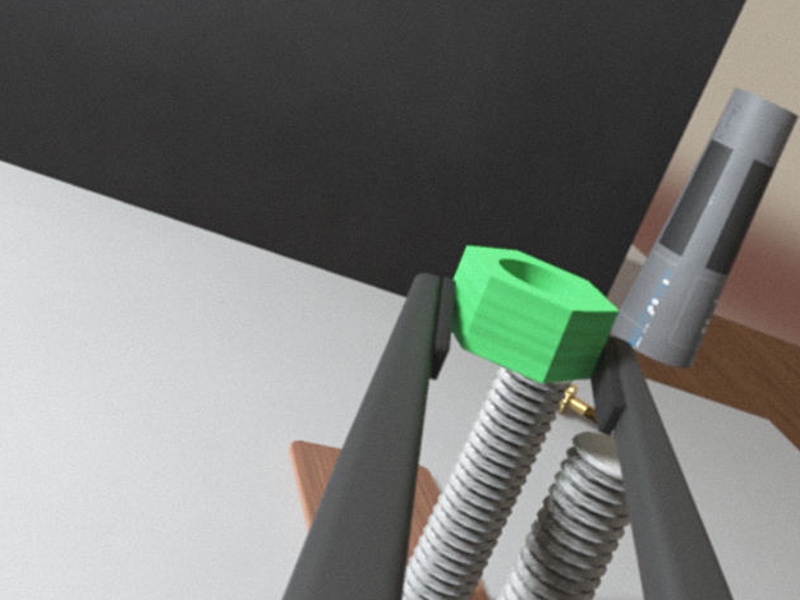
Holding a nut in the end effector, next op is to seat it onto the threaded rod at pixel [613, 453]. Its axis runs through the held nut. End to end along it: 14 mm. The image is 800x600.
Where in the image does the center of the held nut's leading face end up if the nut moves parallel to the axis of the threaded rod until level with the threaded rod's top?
(490, 397)
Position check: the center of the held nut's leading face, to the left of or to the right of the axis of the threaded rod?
Left
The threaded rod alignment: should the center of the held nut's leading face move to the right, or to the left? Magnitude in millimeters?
24.3 mm right
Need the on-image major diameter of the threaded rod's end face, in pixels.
81
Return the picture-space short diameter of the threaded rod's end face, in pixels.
28
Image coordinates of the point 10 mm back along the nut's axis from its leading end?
(535, 296)
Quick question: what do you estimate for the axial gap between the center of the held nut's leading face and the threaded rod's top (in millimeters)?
10.3
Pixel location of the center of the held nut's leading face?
(514, 347)
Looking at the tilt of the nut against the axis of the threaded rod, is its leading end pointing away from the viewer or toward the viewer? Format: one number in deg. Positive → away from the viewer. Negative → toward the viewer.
+1
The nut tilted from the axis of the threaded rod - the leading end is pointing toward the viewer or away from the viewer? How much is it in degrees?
1 degree away
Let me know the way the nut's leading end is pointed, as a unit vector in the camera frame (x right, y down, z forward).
[-0.38, 0.92, 0.08]
